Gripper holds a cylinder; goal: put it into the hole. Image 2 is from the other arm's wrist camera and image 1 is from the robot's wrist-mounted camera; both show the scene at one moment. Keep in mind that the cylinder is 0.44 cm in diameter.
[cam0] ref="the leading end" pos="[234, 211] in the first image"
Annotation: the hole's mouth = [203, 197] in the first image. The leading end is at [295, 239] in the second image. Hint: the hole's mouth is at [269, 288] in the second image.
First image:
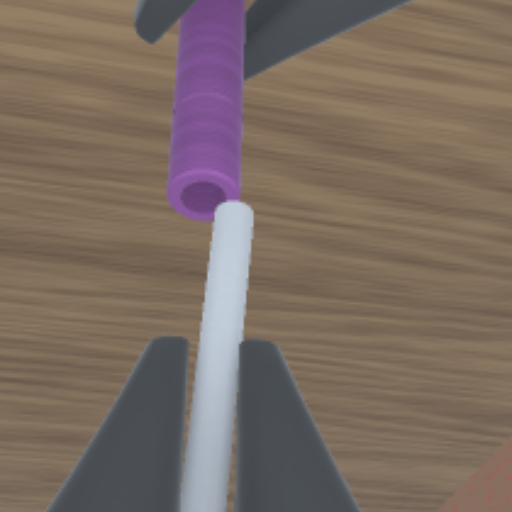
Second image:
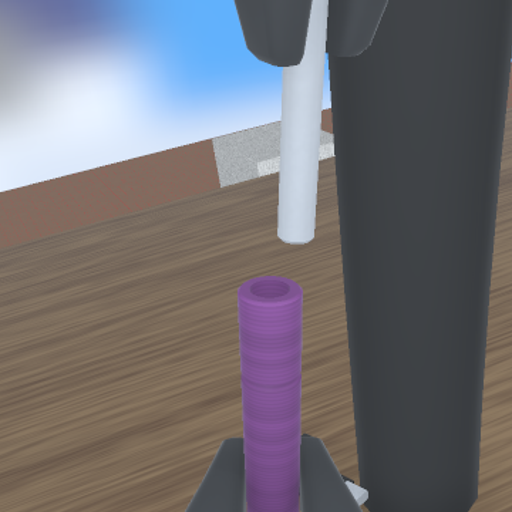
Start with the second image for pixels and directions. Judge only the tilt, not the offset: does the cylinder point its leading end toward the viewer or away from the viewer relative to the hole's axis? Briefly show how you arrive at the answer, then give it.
If it were straight, the cylinder would be seen about 68° from end-on
It's seen about 71° from end-on
Its rear end leans 71 - 68 = 3° away from the viewer, so its leading end points toward the viewer
Answer: Toward
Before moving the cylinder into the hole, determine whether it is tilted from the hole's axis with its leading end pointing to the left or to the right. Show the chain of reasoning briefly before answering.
Leading end at [295, 239]
10 mm back along its center line: [299, 151]
If it were straight, that would be at [296, 152]
The difference has a component of 3.4 px to the right
At about 8.97 px/mm, that's 3.4 / 8.97 = 0.4 mm
Its rear end leans asin(0.4 / 10) = 2° that way, so its leading end points to the left
Answer: Left
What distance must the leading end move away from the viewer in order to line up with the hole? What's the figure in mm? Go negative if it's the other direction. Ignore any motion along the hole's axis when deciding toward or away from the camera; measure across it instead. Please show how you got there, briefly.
The second image: leading end at [295, 239], hole at [269, 288]
The first image: leading end at [234, 211], hole at [203, 197]
Let g be the gap along the axis, d the offset away from the second image's camera, and s the offset to the right in the second image
s ≈ 3.3 mm
In the second image it looks 5.8 mm out along the axis: 0.9 g + 0.43 d - 0.01 s = 5.8
In the first image it looks 3.6 mm across the axis (right is positive): -0.62 d - 0.78 s = 3.6
Solving: g = 11.2 mm, d = -10.0 mm
Answer: 10.0
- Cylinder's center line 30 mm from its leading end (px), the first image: [210, 439]
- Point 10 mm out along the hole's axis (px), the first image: [200, 259]
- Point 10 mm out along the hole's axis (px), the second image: [268, 218]
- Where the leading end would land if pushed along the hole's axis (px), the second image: [295, 322]
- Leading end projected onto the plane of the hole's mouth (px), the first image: [236, 141]
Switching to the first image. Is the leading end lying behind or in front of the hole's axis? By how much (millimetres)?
In front, 9.8 mm
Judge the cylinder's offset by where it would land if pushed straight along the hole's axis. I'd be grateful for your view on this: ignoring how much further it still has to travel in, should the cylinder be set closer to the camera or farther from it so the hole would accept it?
farther
